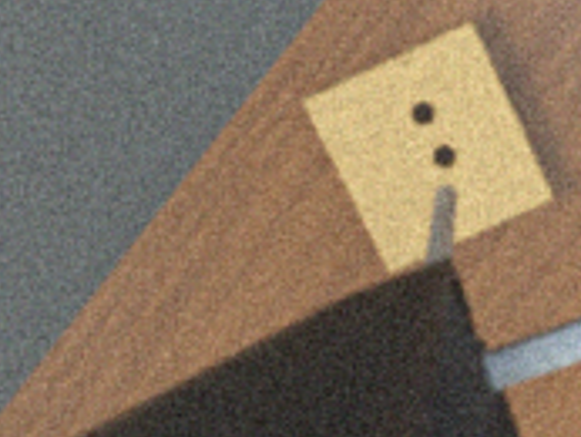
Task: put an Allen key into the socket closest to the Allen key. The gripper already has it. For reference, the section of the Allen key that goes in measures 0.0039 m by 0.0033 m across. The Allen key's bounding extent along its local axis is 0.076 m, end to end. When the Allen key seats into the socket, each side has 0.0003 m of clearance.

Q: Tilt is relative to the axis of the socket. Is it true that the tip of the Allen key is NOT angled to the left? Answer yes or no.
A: yes
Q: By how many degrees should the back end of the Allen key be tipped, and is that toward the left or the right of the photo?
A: 2°, toward the right.
